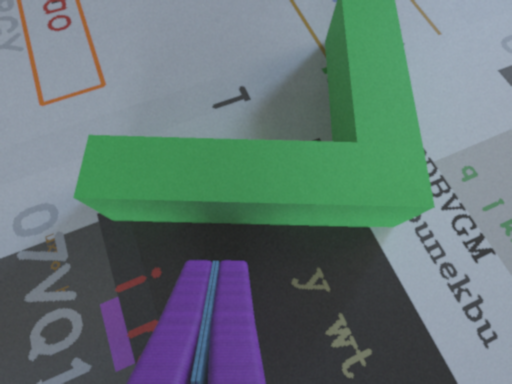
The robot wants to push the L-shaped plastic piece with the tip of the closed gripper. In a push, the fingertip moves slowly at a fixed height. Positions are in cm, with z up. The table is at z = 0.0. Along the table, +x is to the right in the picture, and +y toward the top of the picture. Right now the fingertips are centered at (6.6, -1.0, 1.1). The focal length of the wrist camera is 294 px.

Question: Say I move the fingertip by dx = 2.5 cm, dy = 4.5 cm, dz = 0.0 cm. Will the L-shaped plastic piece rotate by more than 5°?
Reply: No

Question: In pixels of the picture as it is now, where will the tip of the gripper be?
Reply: (292, 161)

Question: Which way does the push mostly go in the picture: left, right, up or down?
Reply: up

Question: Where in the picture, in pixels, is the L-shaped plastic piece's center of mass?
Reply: (302, 140)

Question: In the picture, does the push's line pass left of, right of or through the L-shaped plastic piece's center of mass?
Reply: Through it
